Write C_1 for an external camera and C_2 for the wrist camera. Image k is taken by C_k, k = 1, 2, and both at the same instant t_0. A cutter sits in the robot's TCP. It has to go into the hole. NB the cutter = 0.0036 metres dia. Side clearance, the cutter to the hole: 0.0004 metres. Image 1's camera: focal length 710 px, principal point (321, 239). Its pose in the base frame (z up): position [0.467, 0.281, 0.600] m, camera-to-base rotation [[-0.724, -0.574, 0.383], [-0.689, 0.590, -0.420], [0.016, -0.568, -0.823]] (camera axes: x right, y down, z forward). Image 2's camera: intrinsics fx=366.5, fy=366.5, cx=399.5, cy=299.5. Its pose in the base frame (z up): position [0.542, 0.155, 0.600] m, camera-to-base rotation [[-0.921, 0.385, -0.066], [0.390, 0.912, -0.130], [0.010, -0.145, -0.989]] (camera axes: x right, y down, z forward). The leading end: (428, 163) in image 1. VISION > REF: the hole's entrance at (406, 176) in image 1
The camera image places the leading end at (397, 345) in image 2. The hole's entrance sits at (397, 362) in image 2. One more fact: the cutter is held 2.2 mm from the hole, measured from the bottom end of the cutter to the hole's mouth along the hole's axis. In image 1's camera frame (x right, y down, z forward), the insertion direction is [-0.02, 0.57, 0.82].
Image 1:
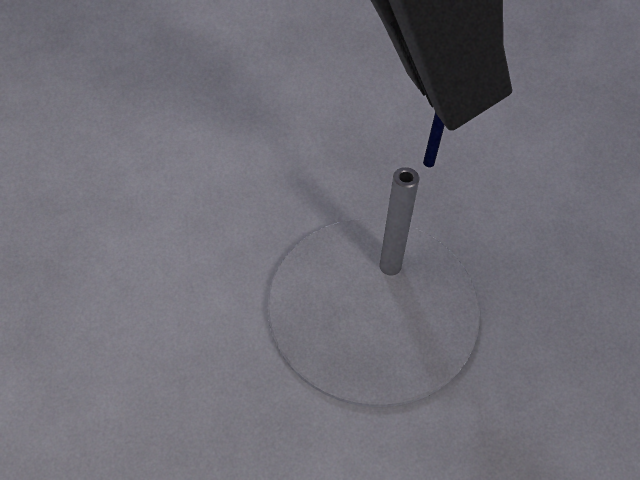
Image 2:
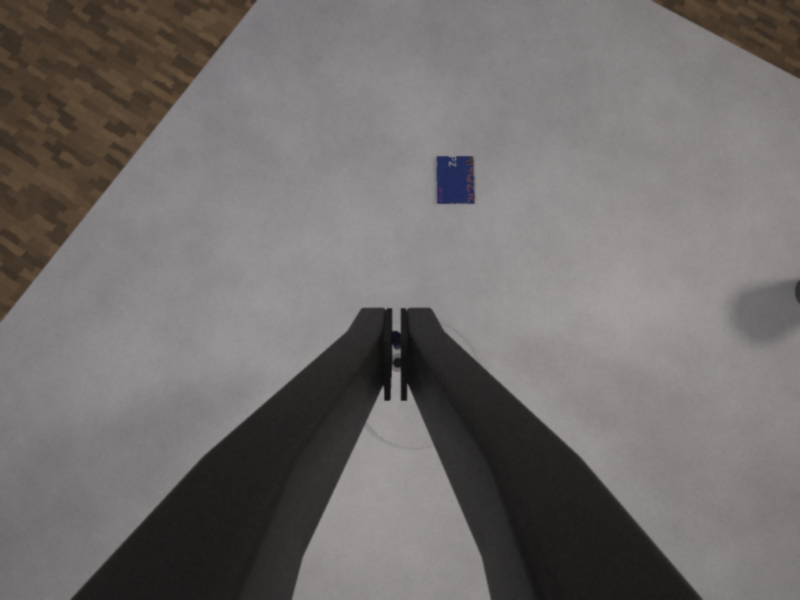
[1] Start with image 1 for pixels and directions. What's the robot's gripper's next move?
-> Move the cutter 5.9 mm left and 4.7 mm toward the camera. Then guide it straight in.
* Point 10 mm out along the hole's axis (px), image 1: (410, 154)
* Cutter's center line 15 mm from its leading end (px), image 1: (437, 129)
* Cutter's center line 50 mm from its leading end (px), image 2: (395, 336)
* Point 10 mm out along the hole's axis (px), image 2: (397, 363)
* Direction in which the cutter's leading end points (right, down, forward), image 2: [0.00, 0.18, 0.98]
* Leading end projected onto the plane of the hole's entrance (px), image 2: (397, 345)
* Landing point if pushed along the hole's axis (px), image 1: (427, 168)

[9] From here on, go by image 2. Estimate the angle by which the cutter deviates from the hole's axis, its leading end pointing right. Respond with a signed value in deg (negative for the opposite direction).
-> 1
